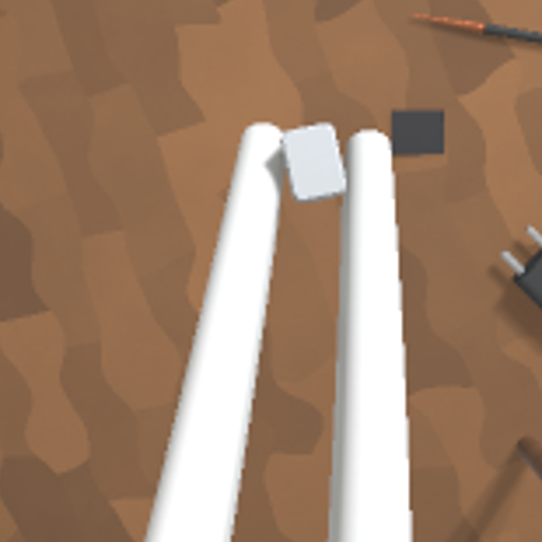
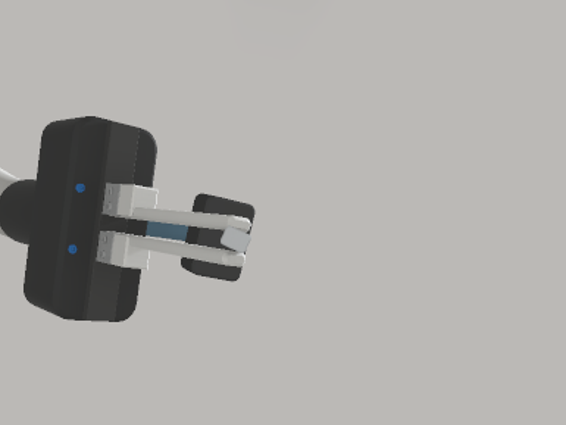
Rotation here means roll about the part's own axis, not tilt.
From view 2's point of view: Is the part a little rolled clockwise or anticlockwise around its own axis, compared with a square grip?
Clockwise
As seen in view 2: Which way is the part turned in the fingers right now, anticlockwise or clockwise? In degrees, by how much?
16 degrees clockwise
